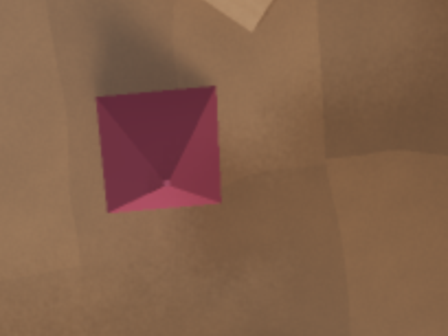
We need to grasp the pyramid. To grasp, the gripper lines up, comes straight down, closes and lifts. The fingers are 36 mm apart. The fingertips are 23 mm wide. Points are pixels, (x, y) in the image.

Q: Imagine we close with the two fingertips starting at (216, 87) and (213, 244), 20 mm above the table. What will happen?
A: It's held firmly, and lifts cleanly.
